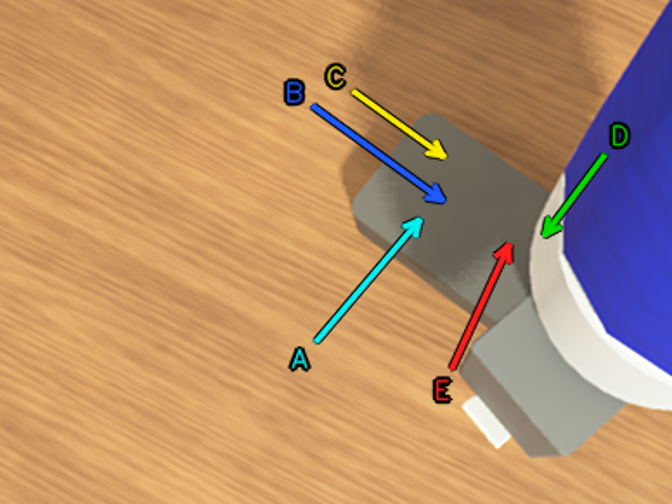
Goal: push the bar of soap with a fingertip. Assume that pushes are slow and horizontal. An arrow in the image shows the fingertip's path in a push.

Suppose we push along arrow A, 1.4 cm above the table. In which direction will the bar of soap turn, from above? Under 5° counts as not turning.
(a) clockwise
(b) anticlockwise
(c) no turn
a
